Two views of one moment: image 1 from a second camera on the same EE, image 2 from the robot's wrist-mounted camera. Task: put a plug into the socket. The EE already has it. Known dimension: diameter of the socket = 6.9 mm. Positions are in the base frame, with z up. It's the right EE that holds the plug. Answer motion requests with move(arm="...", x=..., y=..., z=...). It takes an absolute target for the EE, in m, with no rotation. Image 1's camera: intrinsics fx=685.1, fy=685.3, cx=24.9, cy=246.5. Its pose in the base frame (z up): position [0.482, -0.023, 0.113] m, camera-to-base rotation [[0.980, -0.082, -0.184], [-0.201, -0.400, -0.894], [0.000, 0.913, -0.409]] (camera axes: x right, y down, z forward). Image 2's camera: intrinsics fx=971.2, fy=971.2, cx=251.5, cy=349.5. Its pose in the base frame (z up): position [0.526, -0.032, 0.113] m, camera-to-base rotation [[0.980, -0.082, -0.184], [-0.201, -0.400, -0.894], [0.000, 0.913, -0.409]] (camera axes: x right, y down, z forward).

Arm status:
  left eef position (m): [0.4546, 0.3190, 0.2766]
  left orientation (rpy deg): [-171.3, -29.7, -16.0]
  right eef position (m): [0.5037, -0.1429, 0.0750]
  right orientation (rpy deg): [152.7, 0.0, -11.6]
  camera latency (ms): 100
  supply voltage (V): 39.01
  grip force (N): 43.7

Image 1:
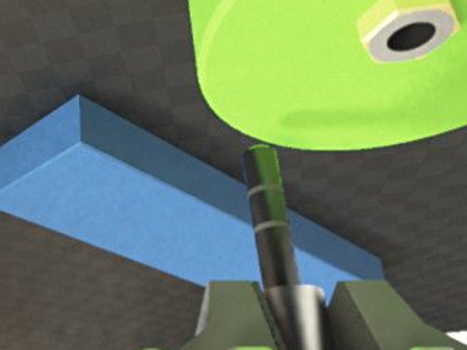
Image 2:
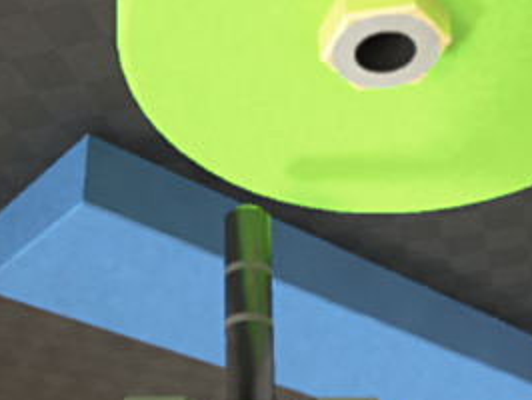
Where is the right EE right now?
[0.5037, -0.1429, 0.0750]
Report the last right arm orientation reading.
[152.7, 0.0, -11.6]
